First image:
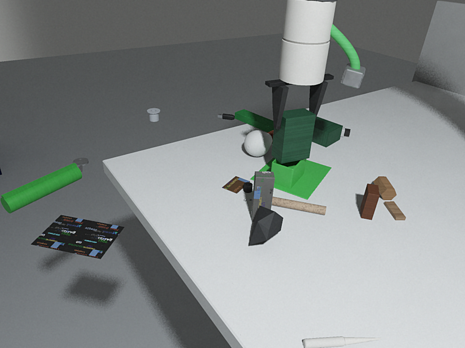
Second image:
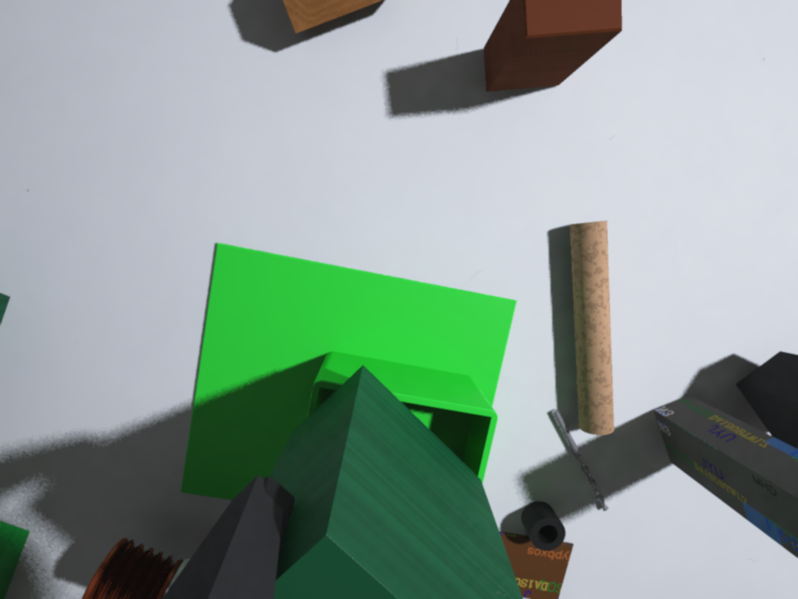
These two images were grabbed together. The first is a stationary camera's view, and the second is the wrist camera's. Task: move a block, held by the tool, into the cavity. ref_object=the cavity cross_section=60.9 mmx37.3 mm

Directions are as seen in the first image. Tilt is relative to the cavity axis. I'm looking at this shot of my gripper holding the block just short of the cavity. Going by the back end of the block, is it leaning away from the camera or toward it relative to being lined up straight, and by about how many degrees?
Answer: Away from the camera, 2.1°
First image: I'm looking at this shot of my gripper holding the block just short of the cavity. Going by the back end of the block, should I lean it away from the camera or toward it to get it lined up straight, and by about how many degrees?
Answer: Toward the camera, 2.1°
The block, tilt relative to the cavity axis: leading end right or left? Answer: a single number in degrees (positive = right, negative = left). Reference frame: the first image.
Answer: 1.3
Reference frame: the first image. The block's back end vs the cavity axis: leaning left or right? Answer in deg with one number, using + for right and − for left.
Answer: -1.3
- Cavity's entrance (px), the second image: [396, 452]
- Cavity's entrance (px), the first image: [290, 158]
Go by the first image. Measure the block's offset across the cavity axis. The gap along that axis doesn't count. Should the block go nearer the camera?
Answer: Yes
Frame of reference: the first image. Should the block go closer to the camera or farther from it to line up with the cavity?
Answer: Closer
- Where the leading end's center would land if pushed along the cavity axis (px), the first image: [290, 157]
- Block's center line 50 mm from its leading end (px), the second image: [384, 566]
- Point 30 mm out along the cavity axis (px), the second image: [400, 503]
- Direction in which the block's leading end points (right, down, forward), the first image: [-0.03, 0.87, 0.50]
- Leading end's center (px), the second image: [387, 456]
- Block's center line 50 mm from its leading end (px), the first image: [293, 131]
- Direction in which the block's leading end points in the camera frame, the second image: [-0.01, -0.16, 0.99]
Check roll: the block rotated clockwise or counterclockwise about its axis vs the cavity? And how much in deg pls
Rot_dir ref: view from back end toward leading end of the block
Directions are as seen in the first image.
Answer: Clockwise, 34.6°
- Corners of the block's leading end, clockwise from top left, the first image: [271, 155], [298, 150], [309, 158], [281, 163]
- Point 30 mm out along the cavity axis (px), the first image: [292, 143]
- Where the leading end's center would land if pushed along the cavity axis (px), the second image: [386, 454]
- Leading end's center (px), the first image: [290, 156]
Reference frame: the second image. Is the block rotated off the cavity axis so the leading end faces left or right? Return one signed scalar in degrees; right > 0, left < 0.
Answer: 2.0
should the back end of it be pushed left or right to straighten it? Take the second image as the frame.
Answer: right
